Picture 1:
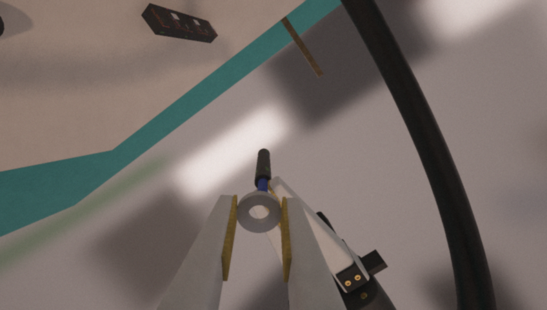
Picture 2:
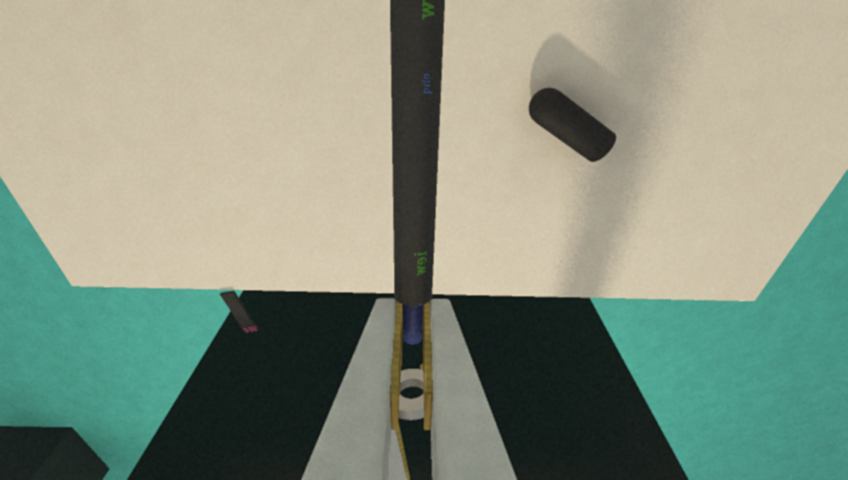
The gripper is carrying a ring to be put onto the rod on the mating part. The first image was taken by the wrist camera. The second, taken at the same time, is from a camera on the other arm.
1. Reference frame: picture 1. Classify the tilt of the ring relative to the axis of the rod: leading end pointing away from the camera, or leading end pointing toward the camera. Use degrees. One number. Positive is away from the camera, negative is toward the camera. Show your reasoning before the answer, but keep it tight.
If it were straight, the ring would be seen about 27° from end-on
It's seen about 34° from end-on
Its back end leans 34 - 27 = 7° away from the camera, so its leading end points toward the camera
Answer: -7

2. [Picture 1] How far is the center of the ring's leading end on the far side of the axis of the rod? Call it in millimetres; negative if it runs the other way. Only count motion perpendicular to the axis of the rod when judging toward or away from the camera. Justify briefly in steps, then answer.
Picture 1: leading end at (259, 209), rod at (262, 192)
Picture 2: leading end at (411, 388), rod at (412, 339)
Let g be the gap along the axis, d the offset away from picture 1's camera, and s the offset to the right in picture 1
s ≈ -1.8 mm
In picture 1 it looks 9.5 mm out along the axis: 0.39 g + 0.92 d + 0.01 s = 9.5
In picture 2 it looks 20.1 mm out along the axis: 0.74 g + 0.54 d + 0.41 s = 20.1
Solving: g = 29.8 mm, d = -2.3 mm
Answer: -2.3
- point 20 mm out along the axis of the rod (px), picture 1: (262, 205)
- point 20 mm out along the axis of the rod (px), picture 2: (412, 376)
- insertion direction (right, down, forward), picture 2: [0.02, -0.89, -0.46]
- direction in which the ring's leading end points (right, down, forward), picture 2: [-0.03, -0.93, -0.36]
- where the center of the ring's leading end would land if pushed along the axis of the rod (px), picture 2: (412, 333)
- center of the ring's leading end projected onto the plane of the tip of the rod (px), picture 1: (260, 189)
